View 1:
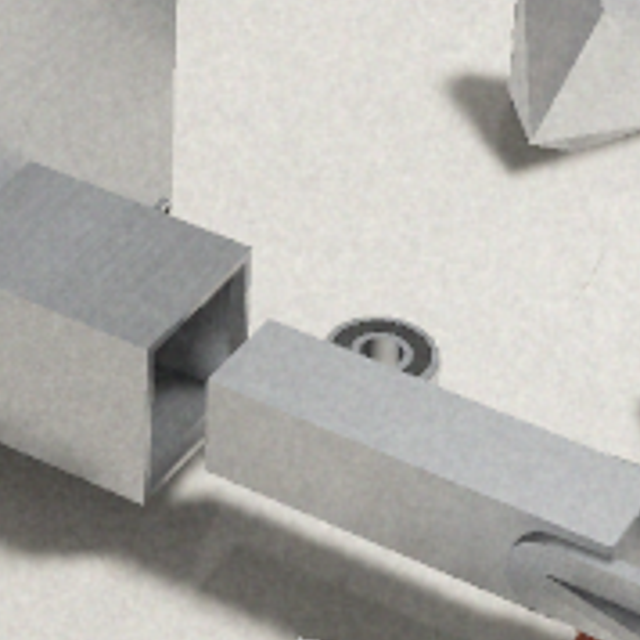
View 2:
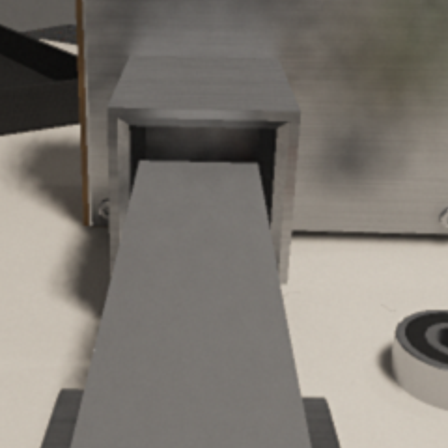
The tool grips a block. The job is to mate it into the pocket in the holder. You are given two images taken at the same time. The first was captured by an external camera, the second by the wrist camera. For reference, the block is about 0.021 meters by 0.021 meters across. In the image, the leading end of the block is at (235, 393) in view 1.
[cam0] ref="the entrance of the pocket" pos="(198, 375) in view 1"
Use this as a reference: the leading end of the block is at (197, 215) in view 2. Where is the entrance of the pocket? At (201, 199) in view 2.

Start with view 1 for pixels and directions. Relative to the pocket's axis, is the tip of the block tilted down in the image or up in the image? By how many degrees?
0°
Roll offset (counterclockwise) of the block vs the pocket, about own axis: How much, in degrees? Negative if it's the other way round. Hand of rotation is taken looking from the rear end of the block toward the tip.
0
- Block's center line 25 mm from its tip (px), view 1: (355, 443)
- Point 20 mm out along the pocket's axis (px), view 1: (293, 414)
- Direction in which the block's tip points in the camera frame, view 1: [-0.86, -0.32, 0.40]
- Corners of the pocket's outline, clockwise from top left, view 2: (128, 128), (278, 131), (269, 266), (129, 262)
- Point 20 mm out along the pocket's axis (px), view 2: (200, 242)
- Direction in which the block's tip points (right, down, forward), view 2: [0.04, -0.39, 0.92]
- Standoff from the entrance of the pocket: 8.3 mm
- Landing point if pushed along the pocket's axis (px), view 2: (197, 199)
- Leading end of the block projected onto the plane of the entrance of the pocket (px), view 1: (196, 377)
